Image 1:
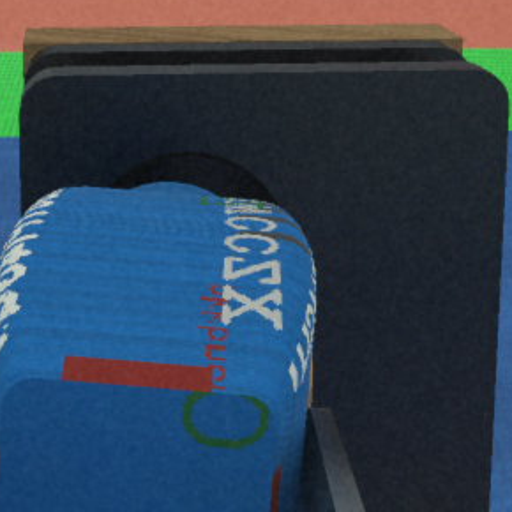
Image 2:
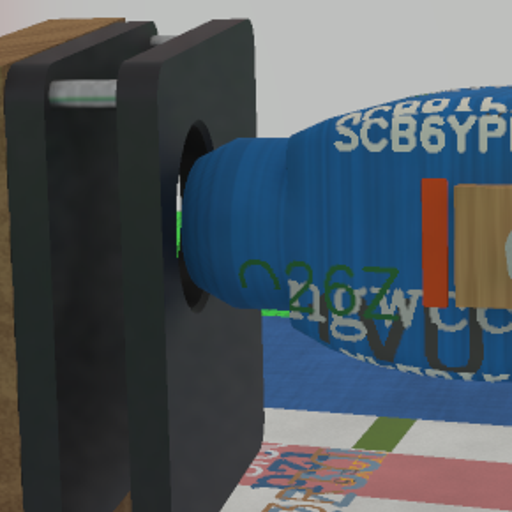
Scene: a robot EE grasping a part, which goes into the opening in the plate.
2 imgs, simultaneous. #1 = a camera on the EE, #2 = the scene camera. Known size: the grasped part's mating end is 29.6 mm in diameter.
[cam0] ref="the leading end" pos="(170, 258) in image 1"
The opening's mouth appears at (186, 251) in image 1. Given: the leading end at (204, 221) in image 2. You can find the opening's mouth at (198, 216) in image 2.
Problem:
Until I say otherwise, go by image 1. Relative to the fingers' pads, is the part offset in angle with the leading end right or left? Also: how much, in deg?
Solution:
0 degrees
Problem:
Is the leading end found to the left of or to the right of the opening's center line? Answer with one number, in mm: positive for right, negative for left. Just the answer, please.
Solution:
-3
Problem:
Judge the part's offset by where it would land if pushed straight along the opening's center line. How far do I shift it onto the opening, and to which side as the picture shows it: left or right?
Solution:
3 mm to the right
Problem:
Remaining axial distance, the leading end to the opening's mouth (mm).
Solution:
2 mm
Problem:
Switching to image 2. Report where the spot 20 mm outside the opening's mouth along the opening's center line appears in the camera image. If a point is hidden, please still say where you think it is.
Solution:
(314, 218)
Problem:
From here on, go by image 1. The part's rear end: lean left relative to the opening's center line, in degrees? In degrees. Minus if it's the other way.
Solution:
7
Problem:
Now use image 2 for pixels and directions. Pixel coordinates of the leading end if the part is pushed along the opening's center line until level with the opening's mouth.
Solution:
(195, 221)
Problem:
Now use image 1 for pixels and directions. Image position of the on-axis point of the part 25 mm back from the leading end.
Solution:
(161, 319)
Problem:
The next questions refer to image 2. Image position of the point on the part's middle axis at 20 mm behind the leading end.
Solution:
(318, 224)
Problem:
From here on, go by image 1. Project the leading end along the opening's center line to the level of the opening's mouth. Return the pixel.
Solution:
(169, 254)
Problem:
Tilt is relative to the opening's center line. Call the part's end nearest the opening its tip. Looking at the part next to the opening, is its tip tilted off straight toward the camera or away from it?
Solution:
Its tip is tilted off away from the camera.
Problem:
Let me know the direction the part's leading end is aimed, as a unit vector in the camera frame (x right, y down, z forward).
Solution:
[0.03, -0.14, 0.99]
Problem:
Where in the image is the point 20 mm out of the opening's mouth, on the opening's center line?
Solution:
(198, 300)
